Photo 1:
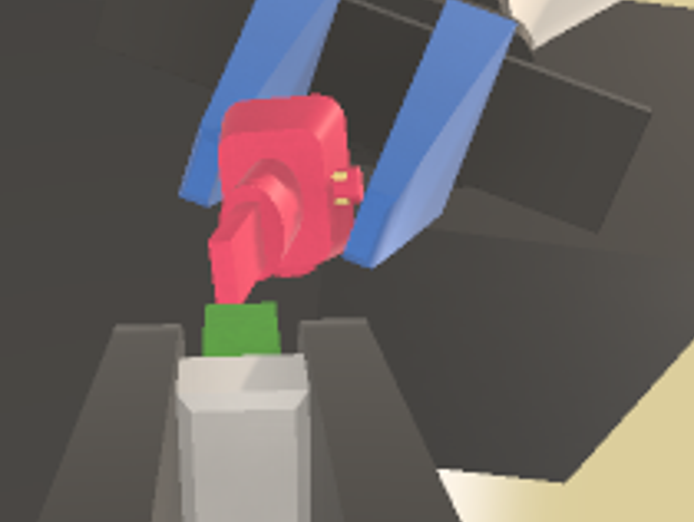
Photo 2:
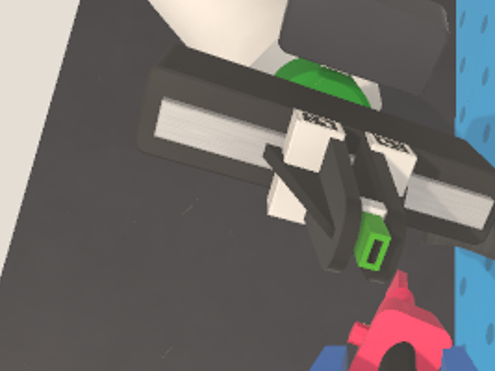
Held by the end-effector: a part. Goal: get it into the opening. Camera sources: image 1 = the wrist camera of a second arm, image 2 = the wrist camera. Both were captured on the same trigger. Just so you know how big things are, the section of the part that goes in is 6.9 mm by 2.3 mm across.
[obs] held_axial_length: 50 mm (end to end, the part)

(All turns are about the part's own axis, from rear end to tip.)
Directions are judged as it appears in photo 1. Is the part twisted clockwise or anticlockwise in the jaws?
anticlockwise

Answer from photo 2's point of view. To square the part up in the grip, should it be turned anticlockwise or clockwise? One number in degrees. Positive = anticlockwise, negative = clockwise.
25
